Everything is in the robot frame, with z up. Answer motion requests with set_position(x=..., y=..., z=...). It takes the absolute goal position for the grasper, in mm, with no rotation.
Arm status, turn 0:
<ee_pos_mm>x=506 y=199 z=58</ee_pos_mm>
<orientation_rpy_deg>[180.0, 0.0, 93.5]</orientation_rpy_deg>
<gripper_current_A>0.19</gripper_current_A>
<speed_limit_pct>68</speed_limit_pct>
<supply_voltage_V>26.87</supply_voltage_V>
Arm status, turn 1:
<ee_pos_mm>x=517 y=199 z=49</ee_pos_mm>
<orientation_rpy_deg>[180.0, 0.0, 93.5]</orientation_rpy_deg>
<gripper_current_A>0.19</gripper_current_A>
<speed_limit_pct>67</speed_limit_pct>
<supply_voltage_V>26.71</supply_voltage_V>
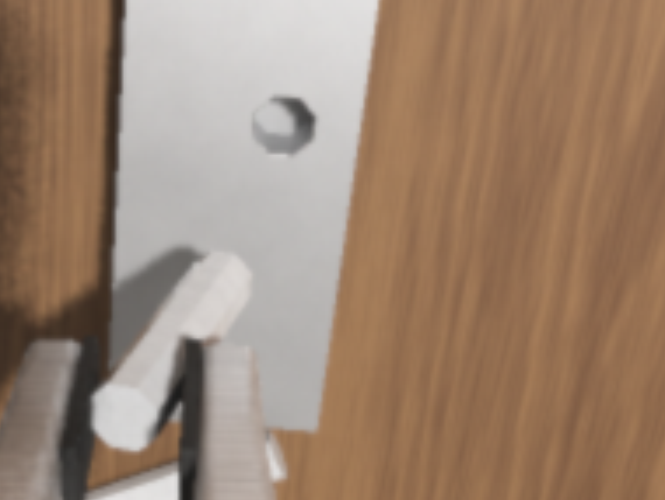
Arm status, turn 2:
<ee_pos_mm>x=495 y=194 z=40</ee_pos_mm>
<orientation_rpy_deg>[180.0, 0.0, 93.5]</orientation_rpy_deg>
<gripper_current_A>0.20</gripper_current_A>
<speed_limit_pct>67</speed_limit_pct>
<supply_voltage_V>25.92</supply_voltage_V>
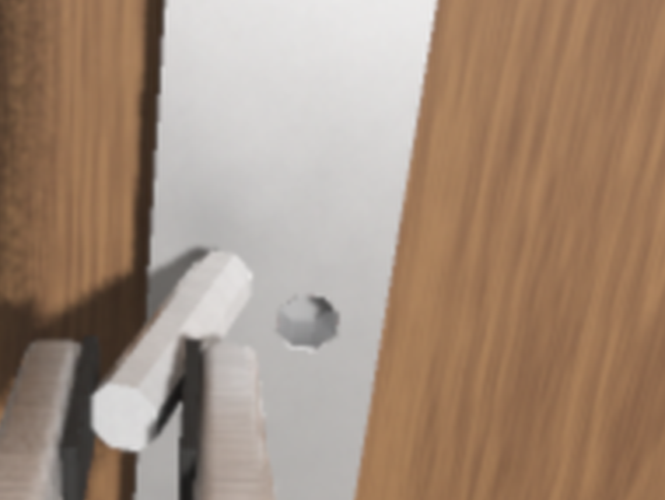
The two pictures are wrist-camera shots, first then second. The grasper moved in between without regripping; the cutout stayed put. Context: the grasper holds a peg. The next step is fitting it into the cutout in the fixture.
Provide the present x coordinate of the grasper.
495 mm
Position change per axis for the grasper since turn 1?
x=-22 y=-5 z=-9
